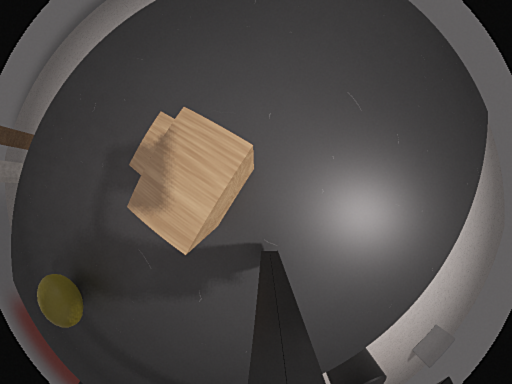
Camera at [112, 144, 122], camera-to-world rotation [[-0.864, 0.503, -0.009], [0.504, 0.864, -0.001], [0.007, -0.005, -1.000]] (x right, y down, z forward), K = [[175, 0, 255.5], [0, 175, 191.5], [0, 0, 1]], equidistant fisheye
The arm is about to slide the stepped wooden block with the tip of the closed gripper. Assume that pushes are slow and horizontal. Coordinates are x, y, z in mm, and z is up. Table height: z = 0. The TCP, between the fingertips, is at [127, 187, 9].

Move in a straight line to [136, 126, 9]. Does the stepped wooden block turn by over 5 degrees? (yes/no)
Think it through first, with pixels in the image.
The push goes from [268, 259] to [210, 187].
In the image, it goes mostly up.
The center of mass is at [193, 174]. Projected to the push's height, it's at [201, 177].
The push's line passes through the center of mass.
Pushing up, through the center of mass, slides it with almost no turn.
Answer: no

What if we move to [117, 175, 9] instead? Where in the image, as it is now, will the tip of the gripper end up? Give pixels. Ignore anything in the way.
[271, 237]

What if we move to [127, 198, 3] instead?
[275, 267]

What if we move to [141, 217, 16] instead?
[272, 303]
